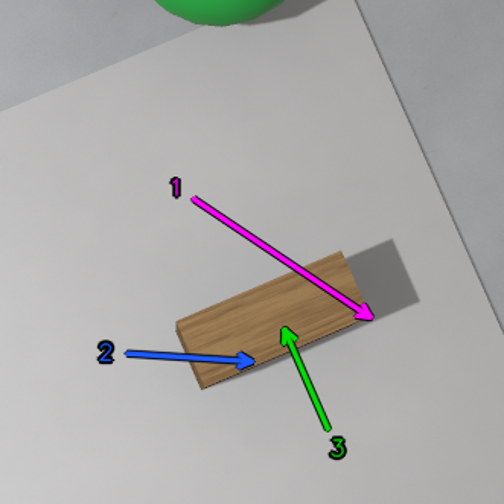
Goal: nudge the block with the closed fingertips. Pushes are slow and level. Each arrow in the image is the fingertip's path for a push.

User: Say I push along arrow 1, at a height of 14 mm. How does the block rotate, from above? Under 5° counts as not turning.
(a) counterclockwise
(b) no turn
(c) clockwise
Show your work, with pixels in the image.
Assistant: The push goes from (194, 199) to (370, 317).
In the image, it goes mostly right.
The center of mass is at (267, 324).
The push's line passes above the center of mass.
Pushing right, above the center of mass, turns it clockwise.
Answer: c
